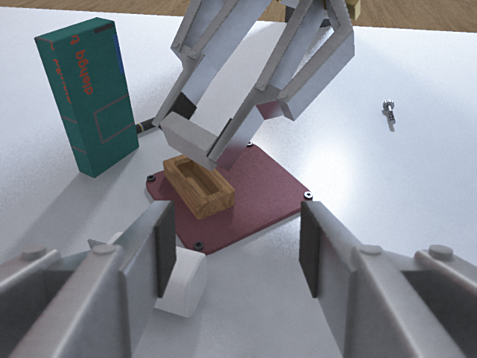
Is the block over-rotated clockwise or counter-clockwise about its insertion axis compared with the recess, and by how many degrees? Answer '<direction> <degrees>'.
counter-clockwise 20

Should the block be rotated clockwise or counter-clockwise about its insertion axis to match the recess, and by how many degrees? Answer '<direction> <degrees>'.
clockwise 20

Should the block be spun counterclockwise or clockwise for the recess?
Clockwise

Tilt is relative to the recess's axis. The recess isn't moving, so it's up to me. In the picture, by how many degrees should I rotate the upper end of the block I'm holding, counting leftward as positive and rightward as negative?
-8°

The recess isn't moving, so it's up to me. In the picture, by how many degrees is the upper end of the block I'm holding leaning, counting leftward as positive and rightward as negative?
8°

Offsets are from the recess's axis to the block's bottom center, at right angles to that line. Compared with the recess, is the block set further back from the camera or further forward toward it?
Further back

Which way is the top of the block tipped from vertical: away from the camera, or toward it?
toward

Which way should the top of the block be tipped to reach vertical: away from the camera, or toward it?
away

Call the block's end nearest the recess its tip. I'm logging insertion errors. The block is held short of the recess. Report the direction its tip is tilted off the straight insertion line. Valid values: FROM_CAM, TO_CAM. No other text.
FROM_CAM
